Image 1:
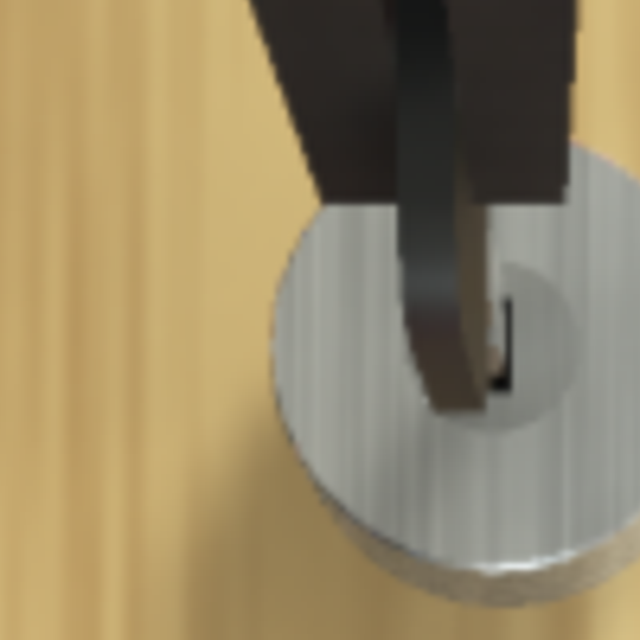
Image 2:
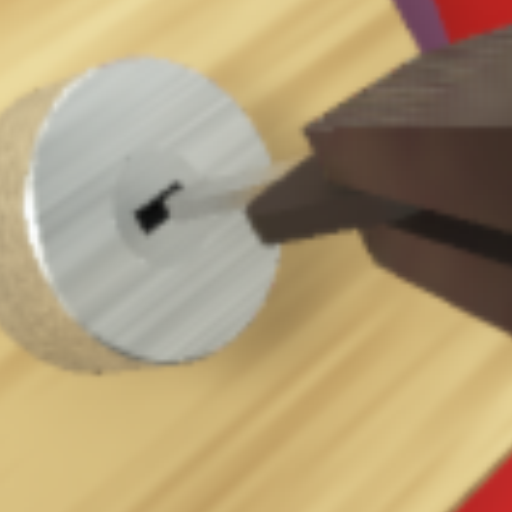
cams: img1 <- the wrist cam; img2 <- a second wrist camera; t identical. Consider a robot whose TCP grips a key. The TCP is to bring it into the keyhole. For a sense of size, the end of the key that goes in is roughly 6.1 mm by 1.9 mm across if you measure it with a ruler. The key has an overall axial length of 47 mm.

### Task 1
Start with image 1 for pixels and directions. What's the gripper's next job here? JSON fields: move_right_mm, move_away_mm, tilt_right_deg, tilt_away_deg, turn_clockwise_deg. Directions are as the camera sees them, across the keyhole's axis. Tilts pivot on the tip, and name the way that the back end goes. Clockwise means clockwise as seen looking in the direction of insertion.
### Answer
{"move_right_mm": 0.0, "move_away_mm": 0.3, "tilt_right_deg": 0, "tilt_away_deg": 0, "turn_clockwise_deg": 0}
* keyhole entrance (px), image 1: [493, 346]
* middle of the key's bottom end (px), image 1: [491, 342]
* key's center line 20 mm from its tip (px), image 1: [468, 245]
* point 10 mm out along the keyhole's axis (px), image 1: [483, 301]
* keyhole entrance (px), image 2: [162, 207]
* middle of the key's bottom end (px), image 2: [174, 203]
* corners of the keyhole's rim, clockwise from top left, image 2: [132, 213], [178, 179], [191, 202], [145, 236]
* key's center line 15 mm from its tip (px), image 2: [265, 181]
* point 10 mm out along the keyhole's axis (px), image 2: [220, 193]
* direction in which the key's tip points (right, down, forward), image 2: [-0.52, 0.19, 0.83]
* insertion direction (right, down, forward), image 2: [-0.52, 0.20, 0.83]
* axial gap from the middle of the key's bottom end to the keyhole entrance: 1.8 mm
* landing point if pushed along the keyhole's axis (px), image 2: [163, 206]
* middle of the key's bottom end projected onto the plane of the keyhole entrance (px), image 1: [493, 350]
